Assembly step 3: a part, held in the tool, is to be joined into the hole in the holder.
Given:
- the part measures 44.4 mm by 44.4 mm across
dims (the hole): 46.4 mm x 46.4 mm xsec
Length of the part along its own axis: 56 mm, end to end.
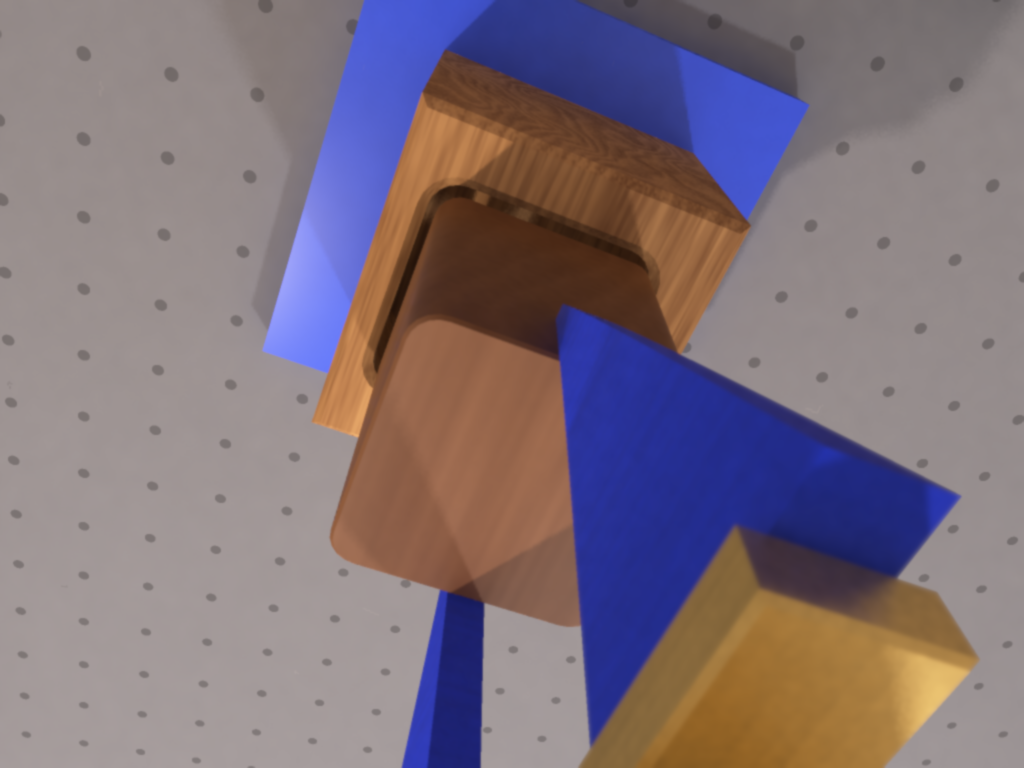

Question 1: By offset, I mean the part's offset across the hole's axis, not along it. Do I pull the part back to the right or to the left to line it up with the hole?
left

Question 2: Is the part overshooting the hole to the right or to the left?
right
